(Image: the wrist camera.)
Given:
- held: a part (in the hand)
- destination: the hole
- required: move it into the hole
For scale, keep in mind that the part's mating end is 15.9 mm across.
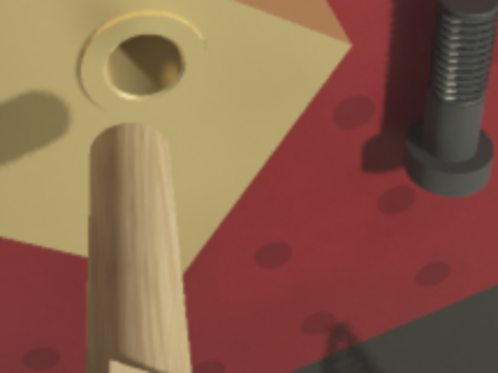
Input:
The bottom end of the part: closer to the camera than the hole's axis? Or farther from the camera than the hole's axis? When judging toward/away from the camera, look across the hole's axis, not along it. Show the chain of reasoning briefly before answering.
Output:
Tip at (129, 146), hole at (144, 67)
Gap along the axis ≈ 20.6 mm
Pushed straight in, it lands at (117, 82)
Its miss has a component of 8.9 px farther from the camera
Scale that way ≈ 3.56 px/mm
Offset = 8.9 / 3.56 = 2.5 mm
=> Farther
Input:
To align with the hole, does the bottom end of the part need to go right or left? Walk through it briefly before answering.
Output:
Tip at (129, 146), hole at (144, 67)
Gap along the axis ≈ 20.6 mm
Pushed straight in, it lands at (117, 82)
Its miss has a component of 29.7 px left
Scale that way ≈ 4.55 px/mm
Offset = 29.7 / 4.55 = 6.5 mm
=> Right
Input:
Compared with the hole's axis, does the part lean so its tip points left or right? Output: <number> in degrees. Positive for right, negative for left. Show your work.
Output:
Tip at (129, 146)
30 mm back along its center line: (134, 265)
If it were straight, that would be at (151, 266)
The difference has a component of 16.4 px left
At about 5.84 px/mm, that's 16.4 / 5.84 = 2.8 mm
Its back end leans asin(2.8 / 30) = 5° that way, so its tip points right
=> 5
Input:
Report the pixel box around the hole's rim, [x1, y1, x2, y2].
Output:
[106, 36, 182, 97]
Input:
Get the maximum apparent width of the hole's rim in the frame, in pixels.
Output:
77
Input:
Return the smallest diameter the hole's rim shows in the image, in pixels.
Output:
60
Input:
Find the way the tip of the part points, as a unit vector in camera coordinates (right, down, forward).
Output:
[-0.04, -0.52, 0.85]
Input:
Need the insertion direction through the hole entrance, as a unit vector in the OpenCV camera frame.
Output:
[-0.14, -0.53, 0.83]
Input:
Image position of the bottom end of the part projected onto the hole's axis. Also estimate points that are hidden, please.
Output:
(159, 130)
